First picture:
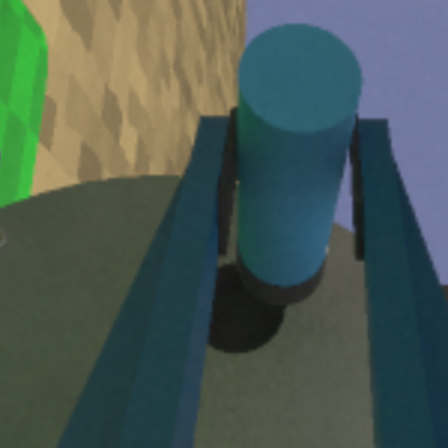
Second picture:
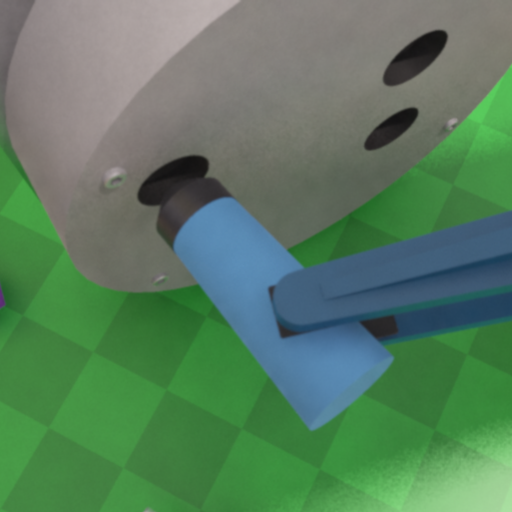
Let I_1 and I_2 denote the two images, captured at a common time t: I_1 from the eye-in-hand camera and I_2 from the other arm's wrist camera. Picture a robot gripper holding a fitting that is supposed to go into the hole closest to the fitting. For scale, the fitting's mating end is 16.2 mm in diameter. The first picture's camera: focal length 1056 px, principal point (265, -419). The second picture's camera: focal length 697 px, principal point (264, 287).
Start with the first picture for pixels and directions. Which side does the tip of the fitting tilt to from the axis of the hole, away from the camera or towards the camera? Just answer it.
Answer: Away
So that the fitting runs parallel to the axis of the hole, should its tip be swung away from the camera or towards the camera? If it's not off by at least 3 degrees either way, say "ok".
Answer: Towards
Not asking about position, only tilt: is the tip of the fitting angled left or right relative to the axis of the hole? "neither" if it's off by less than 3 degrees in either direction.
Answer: Left
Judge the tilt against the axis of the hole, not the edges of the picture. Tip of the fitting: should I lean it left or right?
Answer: Right.
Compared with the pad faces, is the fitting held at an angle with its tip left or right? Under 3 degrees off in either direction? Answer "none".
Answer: Left
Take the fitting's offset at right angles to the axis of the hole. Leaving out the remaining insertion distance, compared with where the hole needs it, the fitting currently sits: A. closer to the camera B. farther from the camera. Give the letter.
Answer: B
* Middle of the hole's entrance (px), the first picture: (238, 306)
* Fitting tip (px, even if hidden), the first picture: (278, 271)
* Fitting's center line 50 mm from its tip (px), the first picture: (298, 89)
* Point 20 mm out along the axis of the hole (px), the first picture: (234, 222)
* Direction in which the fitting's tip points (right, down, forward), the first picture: [-0.06, 0.89, 0.46]
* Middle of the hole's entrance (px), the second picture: (173, 181)
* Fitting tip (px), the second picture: (177, 194)
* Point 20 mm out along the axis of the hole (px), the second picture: (218, 256)
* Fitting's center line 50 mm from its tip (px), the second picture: (339, 379)
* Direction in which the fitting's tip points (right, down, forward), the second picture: [-0.63, -0.71, 0.32]
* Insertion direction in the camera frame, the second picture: [-0.50, -0.83, 0.26]
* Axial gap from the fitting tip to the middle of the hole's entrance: 6.6 mm
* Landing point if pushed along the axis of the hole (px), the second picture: (162, 168)
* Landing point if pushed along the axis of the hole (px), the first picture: (279, 298)
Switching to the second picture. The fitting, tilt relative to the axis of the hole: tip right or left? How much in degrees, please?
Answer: Left, 10 degrees
